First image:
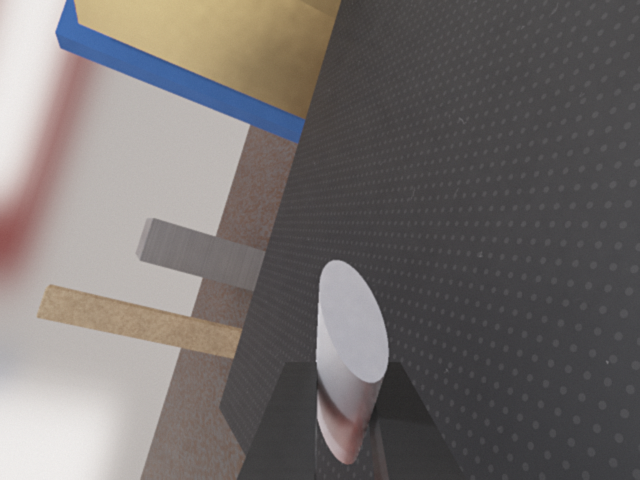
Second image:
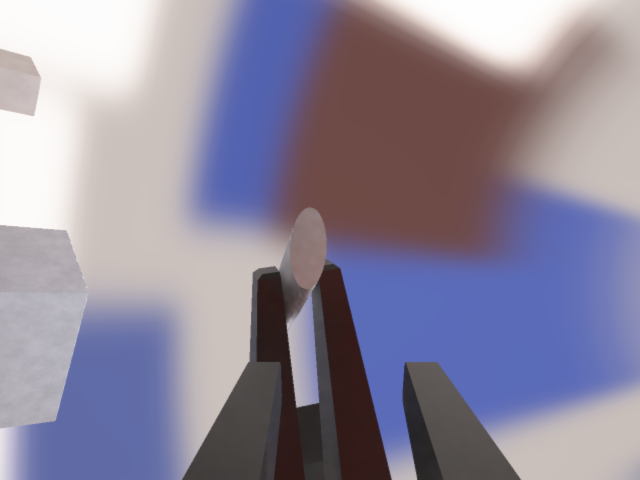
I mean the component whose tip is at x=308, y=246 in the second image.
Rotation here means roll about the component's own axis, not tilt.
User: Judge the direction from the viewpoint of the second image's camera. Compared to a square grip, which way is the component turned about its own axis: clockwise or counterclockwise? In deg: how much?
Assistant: Clockwise, 15 degrees
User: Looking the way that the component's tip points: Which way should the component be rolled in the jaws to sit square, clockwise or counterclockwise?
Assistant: Clockwise
